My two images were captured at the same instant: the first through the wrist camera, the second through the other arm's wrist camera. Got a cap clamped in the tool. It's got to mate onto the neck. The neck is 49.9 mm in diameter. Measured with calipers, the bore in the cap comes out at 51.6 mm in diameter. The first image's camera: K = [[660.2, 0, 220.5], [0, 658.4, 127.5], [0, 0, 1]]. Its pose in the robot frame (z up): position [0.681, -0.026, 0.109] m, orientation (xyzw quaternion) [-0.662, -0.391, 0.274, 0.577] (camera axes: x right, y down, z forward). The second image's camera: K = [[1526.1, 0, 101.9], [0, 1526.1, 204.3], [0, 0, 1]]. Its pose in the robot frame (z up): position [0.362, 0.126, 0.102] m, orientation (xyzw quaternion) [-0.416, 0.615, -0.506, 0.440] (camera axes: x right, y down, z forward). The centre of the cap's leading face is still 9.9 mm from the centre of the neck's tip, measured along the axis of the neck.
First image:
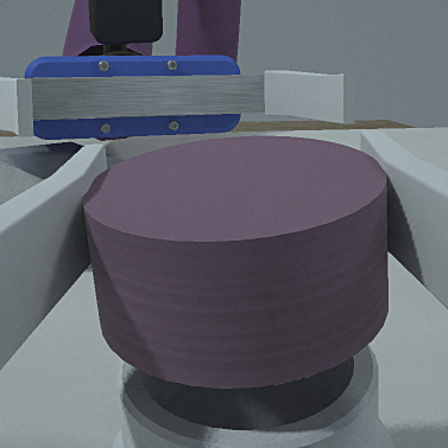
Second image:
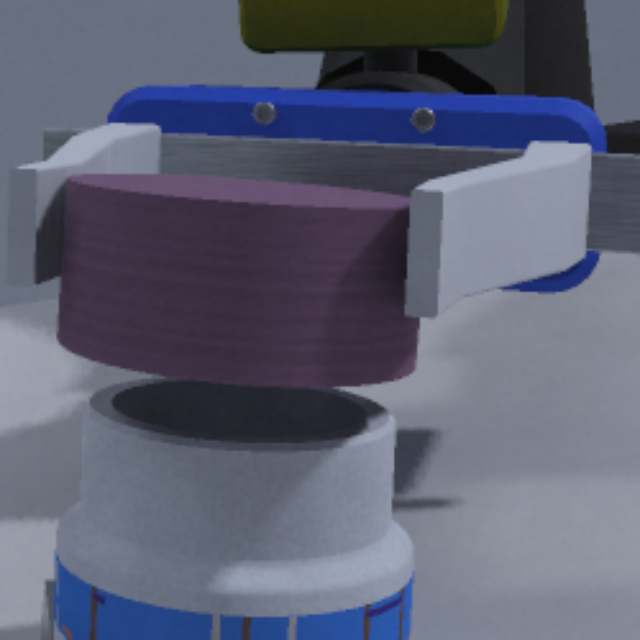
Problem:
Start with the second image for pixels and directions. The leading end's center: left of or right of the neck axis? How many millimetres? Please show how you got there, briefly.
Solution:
Leading end at (234, 350), neck at (238, 406)
Gap along the axis ≈ 9.9 mm
Pushed straight on, it lands at (232, 412)
Its miss has a component of 6.2 px left
Scale that way ≈ 6.32 px/mm
Offset = 6.2 / 6.32 = 1.0 mm
=> 1.0 mm left

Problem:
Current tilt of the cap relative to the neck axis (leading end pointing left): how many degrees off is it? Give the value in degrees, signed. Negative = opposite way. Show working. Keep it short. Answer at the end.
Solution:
Leading end at (234, 350)
20 mm back along its center line: (243, 223)
If it were straight, that would be at (239, 223)
The difference has a component of 4.3 px right
At about 6.46 px/mm, that's 4.3 / 6.46 = 0.7 mm
Its rear end leans asin(0.7 / 20) = 2° that way, so its leading end points left
=> 2

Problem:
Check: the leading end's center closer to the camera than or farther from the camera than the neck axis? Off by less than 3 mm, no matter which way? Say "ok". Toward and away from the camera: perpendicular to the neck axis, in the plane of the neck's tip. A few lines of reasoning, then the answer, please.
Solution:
The second image: leading end at (234, 350), neck at (238, 406)
The first image: leading end at (242, 298), neck at (246, 357)
Let g be the gap along the axis, d the offset away from the second image's camera, and s the offset to the right in the second image
s ≈ -1.0 mm
In the second image it looks 8.6 mm out along the axis: 0.98 g + 0.22 d = 8.6
In the first image it looks 11.1 mm out along the axis: 0.84 g - 0.53 d - 0.12 s = 11.1
Solving: g = 9.9 mm, d = -5.0 mm
=> closer
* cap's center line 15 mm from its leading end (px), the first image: (237, 228)
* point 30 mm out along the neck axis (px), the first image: (239, 212)
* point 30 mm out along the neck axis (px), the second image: (246, 220)
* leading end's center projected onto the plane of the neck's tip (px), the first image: (245, 343)

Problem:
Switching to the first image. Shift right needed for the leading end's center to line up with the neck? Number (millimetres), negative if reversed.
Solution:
0.1

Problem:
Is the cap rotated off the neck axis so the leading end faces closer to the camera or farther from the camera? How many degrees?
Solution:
1 deg farther
